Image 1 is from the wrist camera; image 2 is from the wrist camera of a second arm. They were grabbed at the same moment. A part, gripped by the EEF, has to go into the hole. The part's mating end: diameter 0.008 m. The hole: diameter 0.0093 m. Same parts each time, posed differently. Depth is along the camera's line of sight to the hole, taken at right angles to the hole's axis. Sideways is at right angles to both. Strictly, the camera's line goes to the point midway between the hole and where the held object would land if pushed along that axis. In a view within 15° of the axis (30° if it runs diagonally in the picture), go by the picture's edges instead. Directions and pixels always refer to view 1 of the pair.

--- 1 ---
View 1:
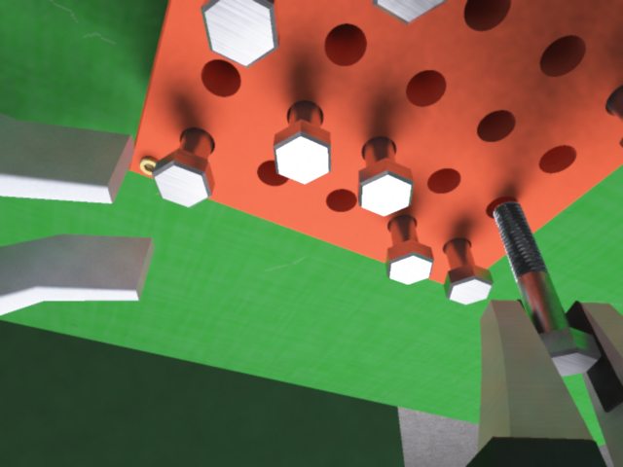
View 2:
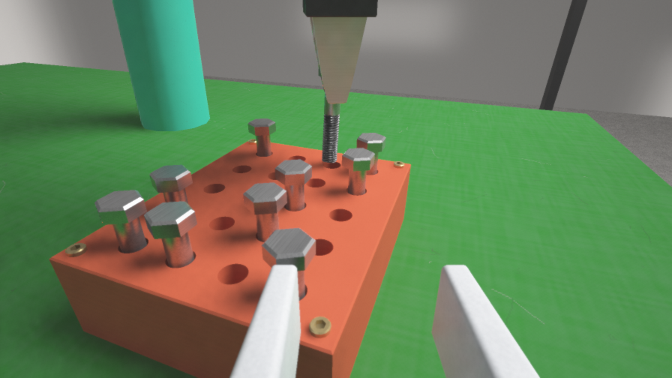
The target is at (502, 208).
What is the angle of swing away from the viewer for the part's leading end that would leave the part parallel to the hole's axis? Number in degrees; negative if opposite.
1
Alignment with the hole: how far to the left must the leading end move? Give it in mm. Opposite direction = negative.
1.0

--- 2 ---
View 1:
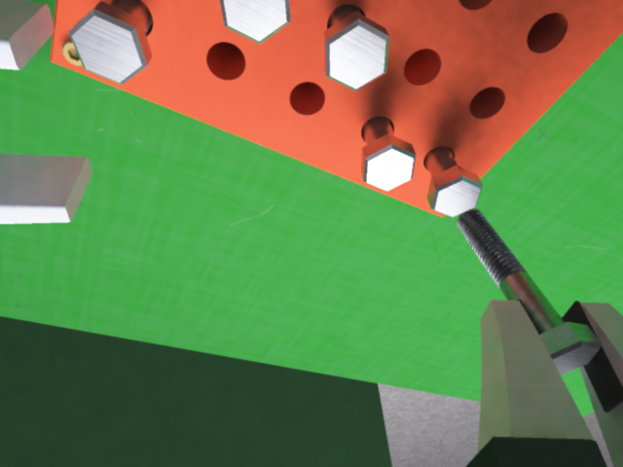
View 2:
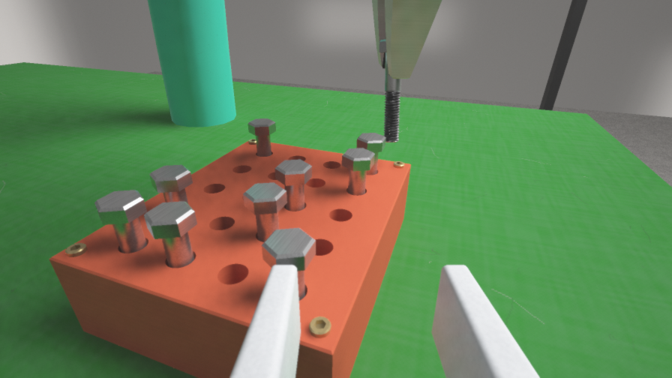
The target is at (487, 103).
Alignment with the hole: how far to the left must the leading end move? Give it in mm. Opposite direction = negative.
-18.8
